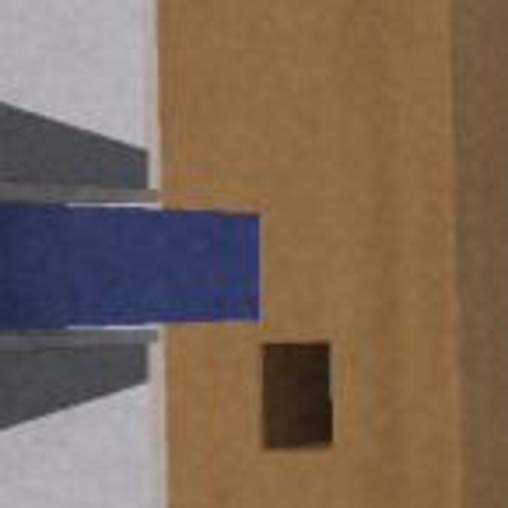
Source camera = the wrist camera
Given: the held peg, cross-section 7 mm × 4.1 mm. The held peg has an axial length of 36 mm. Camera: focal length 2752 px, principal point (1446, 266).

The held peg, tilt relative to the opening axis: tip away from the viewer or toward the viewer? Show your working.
Tip at (231, 266)
20 mm back along its center line: (81, 266)
If it were straight, that would be at (97, 264)
The difference has a component of 16.9 px away from the viewer
At about 17.45 px/mm, that's 16.9 / 17.45 = 1.0 mm
Its rear end leans asin(1.0 / 20) = 3° that way, so its tip points toward the viewer
So: Toward

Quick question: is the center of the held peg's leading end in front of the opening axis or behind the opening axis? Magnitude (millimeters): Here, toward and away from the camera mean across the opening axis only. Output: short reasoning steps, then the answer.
Tip at (231, 266), opening at (296, 396)
Gap along the axis ≈ 24.6 mm
Pushed straight in, it lands at (360, 268)
Its miss has a component of 70.8 px toward the viewer
Scale that way ≈ 13.63 px/mm
Offset = 70.8 / 13.63 = 5.2 mm
So: 5.2 mm in front

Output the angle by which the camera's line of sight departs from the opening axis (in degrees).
20

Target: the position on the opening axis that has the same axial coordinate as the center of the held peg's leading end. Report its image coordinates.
(158, 411)

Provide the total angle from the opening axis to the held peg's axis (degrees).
3
